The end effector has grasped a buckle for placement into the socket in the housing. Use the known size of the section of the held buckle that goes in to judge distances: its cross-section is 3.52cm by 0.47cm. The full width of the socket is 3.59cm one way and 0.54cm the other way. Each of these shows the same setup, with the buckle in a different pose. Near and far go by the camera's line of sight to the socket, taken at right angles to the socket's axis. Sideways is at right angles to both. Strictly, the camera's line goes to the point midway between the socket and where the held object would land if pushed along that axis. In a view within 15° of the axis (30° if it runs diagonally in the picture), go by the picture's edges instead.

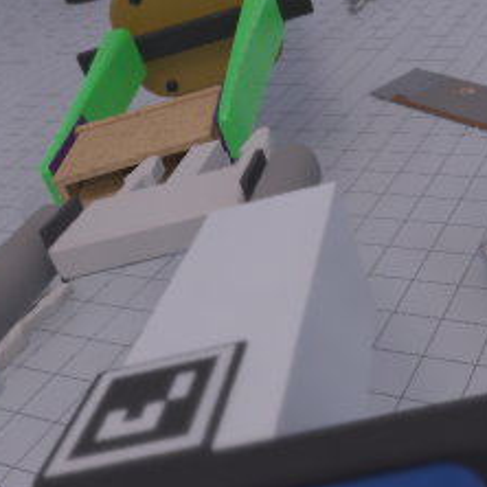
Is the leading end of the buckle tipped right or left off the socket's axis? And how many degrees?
Right, 9°
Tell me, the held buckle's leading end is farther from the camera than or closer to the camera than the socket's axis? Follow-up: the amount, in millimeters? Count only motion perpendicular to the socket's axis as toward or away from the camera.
Closer, 13 mm
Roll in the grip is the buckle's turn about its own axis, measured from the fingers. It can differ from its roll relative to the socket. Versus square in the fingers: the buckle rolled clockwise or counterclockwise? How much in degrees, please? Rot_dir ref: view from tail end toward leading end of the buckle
0°
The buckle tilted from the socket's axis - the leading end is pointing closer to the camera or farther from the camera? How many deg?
Farther, 2°
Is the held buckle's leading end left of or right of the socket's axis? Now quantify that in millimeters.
Right, 15 mm
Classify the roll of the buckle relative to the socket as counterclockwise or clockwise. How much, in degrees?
0°
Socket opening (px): (137, 174)
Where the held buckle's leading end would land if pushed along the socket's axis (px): (210, 147)
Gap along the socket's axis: 2 mm

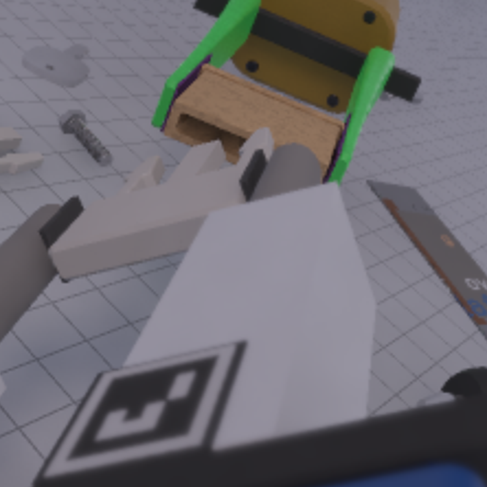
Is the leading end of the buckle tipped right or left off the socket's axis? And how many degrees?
0°
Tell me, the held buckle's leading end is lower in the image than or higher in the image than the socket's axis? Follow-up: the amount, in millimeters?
Higher, 1 mm
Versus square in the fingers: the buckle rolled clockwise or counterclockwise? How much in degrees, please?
0°
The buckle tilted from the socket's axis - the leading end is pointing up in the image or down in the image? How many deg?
0°
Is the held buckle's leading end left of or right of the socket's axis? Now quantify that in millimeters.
Left, 8 mm
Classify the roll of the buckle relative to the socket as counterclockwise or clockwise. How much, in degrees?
Counterclockwise, 39°
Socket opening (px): (245, 149)
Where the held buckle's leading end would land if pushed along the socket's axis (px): (213, 146)
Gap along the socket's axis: 3 mm

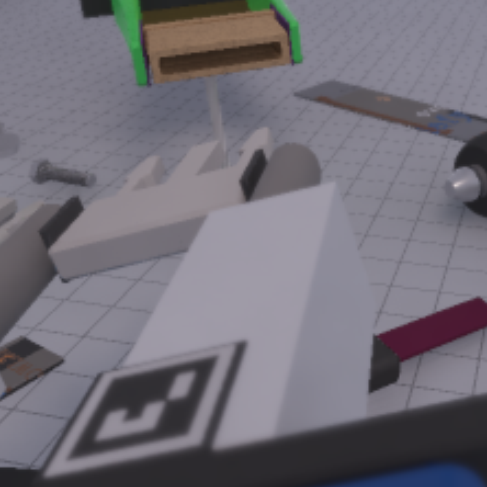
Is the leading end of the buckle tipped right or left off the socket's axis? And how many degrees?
Right, 19°
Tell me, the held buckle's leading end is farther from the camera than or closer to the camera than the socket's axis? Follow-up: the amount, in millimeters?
Farther, 8 mm
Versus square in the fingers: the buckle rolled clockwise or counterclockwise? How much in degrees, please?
0°
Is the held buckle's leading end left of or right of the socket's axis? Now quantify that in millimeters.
Left, 11 mm
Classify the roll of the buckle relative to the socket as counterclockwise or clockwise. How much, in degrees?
Counterclockwise, 12°
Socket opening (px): (221, 58)
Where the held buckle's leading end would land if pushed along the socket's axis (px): (194, 94)
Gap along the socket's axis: 49 mm

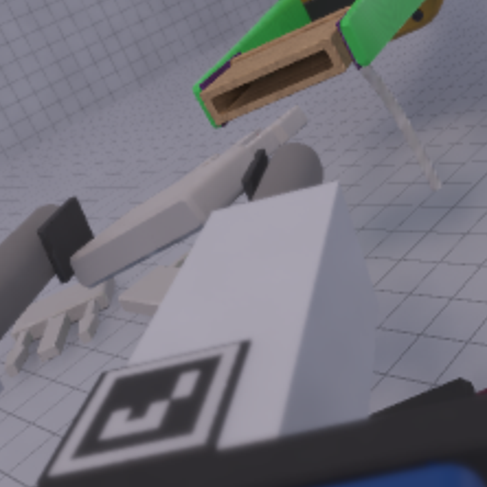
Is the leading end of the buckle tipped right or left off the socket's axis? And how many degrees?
Right, 12°
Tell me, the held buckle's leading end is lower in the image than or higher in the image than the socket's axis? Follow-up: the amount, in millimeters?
Lower, 6 mm
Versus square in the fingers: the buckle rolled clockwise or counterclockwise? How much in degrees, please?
Counterclockwise, 19°
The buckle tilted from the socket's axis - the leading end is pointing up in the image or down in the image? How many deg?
Up, 4°
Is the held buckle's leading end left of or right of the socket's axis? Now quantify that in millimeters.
Right, 4 mm
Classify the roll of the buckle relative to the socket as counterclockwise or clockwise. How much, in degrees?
Counterclockwise, 9°
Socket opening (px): (270, 83)
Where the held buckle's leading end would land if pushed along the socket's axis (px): (284, 106)
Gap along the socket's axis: 23 mm

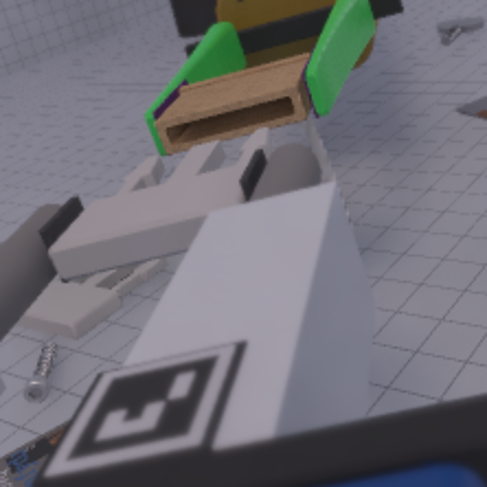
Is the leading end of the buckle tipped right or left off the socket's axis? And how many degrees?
0°
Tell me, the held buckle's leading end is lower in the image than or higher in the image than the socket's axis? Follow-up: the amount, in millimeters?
0 mm
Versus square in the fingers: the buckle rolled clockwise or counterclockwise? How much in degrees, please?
0°
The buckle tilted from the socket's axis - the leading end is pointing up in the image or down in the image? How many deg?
0°
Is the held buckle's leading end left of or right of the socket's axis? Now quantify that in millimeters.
0 mm
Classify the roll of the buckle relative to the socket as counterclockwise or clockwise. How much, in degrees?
0°
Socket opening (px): (230, 121)
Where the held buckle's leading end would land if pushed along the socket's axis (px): (230, 121)
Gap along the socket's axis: 22 mm

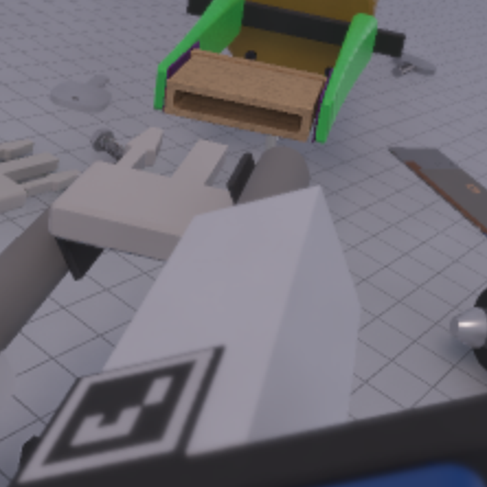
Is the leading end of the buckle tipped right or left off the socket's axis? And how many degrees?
0°
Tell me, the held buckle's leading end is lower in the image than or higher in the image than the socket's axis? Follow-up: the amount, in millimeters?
0 mm
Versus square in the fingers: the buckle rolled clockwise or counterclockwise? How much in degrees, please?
Clockwise, 29°
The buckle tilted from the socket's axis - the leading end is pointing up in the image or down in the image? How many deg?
0°
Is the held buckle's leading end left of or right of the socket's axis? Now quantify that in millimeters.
0 mm
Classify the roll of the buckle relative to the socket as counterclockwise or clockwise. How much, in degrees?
Clockwise, 2°
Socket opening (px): (237, 111)
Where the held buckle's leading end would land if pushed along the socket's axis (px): (238, 112)
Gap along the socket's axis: 29 mm

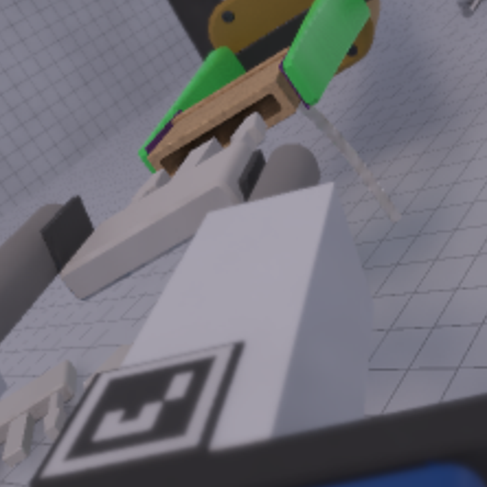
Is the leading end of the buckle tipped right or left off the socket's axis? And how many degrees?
0°
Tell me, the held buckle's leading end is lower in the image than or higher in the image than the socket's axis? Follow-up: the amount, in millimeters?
0 mm
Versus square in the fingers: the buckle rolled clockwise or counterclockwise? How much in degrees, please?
Counterclockwise, 16°
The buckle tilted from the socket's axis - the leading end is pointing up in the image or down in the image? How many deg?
0°
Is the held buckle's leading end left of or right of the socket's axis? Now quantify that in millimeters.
0 mm
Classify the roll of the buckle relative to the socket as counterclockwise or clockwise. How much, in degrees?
0°
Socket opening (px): (220, 135)
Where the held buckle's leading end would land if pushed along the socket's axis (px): (220, 135)
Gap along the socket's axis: 11 mm

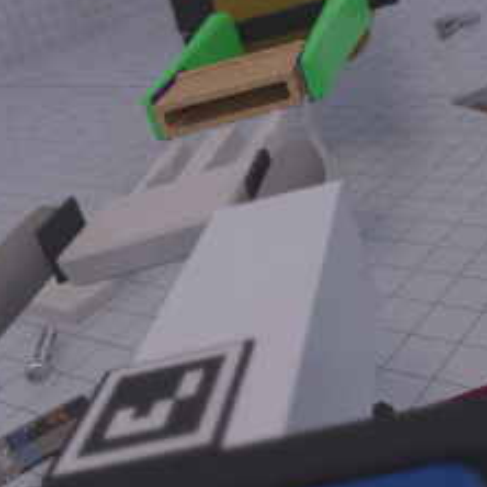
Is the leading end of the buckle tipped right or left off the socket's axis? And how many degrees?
Right, 8°
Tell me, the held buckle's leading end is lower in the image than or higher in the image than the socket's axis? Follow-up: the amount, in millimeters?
Higher, 2 mm
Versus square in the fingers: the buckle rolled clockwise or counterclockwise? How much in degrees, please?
Counterclockwise, 7°
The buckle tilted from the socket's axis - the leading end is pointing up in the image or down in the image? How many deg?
Up, 8°
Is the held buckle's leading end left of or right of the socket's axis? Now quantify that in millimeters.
Right, 7 mm
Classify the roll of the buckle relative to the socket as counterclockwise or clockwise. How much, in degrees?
Counterclockwise, 6°
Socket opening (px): (226, 105)
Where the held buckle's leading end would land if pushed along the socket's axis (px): (252, 100)
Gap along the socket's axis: 28 mm
